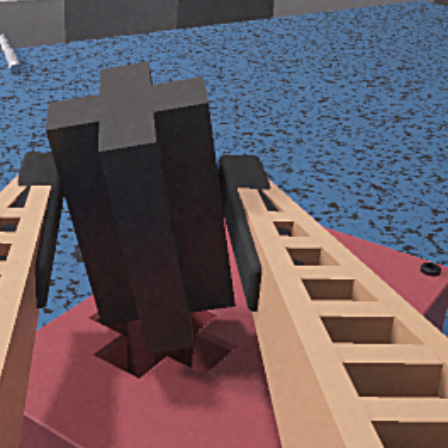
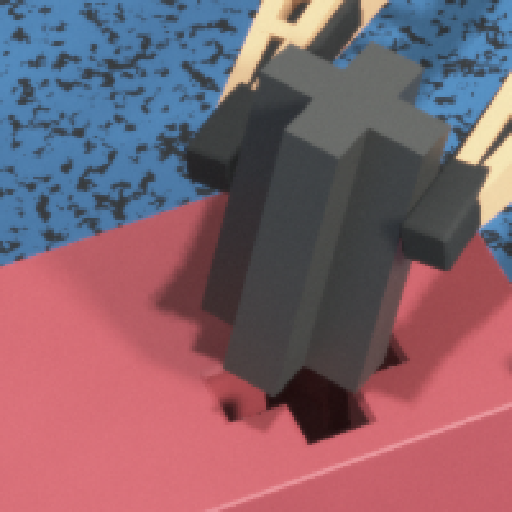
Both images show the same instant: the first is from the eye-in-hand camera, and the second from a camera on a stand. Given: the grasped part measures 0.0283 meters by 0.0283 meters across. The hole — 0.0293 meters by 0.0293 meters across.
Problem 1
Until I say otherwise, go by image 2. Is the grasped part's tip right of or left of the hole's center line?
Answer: left

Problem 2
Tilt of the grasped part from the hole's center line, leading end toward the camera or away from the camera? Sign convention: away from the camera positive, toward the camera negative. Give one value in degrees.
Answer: -3

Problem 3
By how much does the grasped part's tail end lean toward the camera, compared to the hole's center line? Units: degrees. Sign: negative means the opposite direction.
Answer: -3

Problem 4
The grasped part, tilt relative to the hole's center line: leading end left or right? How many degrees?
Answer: left, 16°

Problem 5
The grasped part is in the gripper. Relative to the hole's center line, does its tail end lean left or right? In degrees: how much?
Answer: right, 16°
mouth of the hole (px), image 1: (161, 332)
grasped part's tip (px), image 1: (166, 300)
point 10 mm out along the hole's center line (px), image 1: (163, 292)
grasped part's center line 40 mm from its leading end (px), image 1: (134, 145)
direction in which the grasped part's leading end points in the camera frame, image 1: [0.18, 0.78, 0.60]
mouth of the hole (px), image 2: (302, 366)
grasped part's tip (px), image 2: (291, 335)
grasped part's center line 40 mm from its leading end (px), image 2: (343, 142)
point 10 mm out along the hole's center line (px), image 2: (298, 322)
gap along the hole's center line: 7.6 mm
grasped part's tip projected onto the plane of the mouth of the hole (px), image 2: (295, 368)
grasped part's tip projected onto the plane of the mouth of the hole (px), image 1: (165, 329)

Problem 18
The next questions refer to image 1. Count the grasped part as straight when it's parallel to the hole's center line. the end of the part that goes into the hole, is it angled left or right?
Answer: right

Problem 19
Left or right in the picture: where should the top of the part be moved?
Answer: Right
